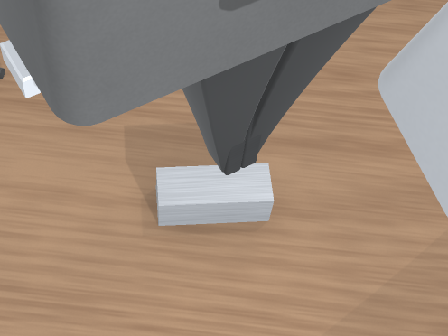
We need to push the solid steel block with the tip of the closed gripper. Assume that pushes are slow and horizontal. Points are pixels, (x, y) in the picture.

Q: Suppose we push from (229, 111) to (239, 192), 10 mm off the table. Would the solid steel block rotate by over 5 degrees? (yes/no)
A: yes
